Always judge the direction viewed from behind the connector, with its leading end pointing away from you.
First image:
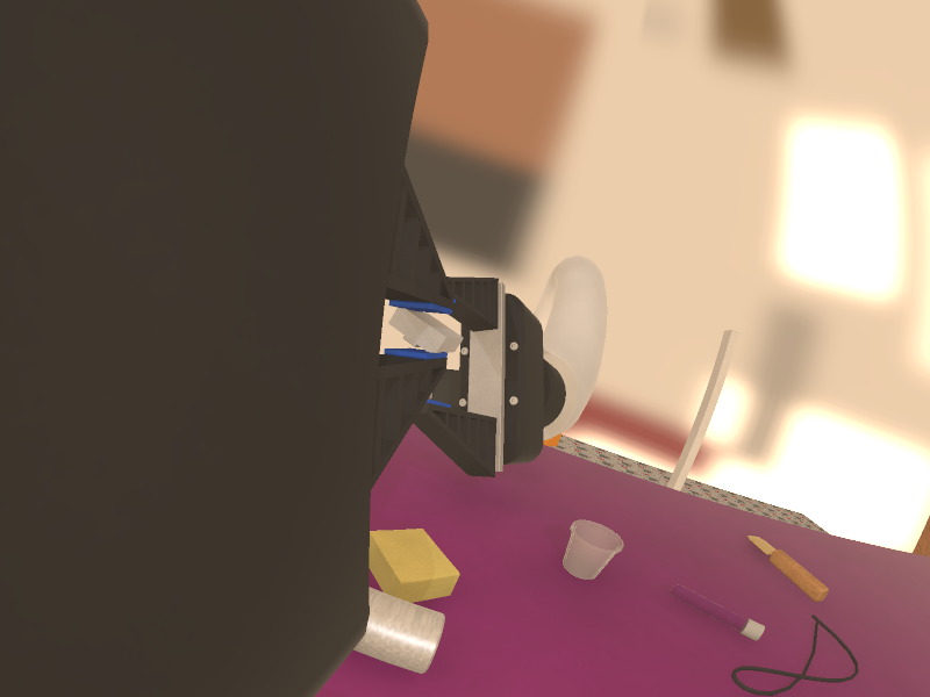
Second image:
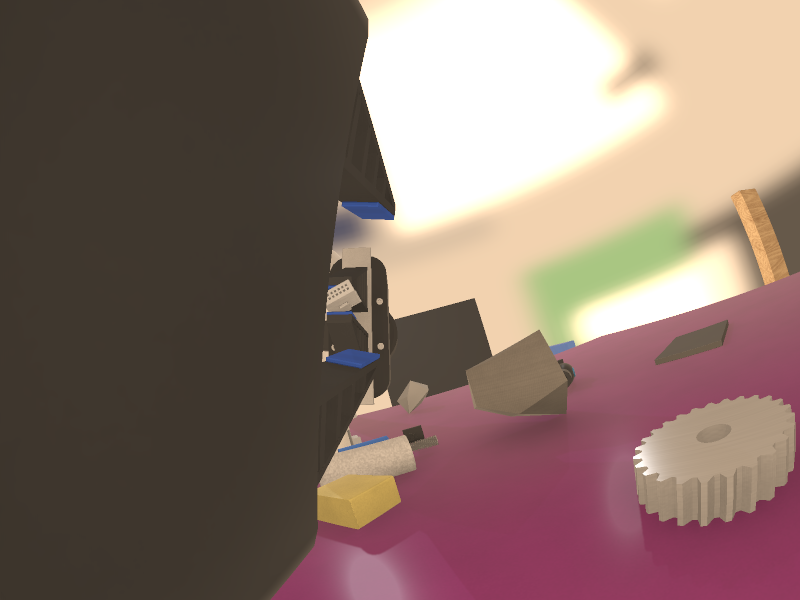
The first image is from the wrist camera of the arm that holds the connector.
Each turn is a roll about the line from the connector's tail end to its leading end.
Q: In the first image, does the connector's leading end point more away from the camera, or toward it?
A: Away
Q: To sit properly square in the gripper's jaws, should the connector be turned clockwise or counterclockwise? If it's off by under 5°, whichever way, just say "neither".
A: Counterclockwise
